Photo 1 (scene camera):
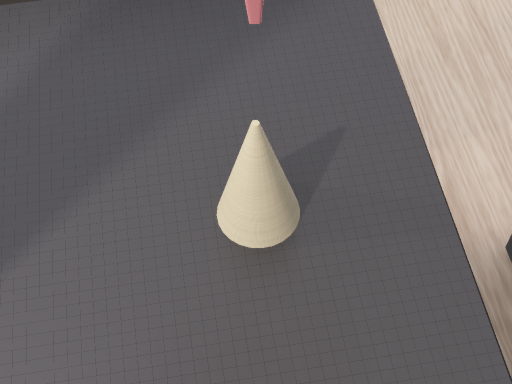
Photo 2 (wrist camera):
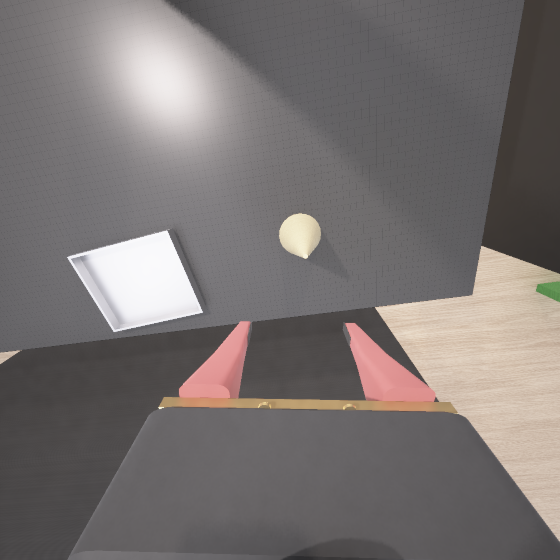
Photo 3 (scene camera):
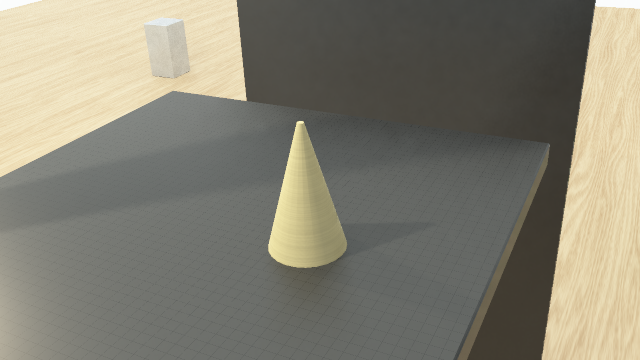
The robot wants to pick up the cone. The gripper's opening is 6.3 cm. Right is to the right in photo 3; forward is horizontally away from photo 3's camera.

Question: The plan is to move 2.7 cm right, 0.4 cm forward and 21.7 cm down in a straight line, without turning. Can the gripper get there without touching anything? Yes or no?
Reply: Yes
